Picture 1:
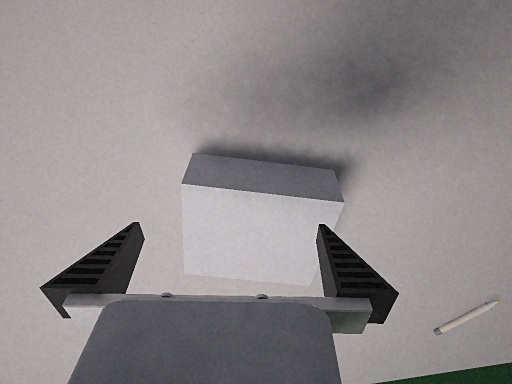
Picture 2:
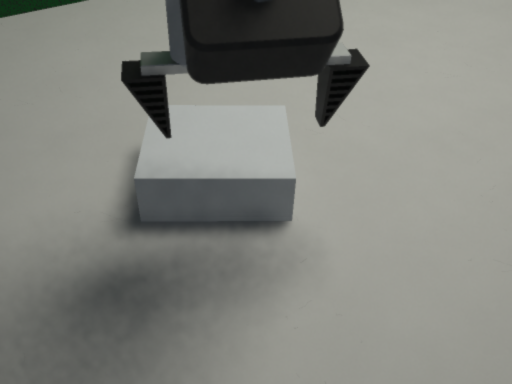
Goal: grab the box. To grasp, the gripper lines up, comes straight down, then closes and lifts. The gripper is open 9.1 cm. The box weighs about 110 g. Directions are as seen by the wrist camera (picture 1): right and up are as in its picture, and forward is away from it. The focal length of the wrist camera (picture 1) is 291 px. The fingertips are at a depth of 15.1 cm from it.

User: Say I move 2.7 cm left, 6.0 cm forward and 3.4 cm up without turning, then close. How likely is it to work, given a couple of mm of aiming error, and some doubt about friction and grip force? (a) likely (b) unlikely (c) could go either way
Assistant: b

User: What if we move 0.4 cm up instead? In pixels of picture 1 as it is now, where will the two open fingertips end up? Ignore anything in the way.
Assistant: [141, 222] and [316, 224]

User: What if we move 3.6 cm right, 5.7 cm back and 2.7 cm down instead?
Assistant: [183, 338] and [466, 343]
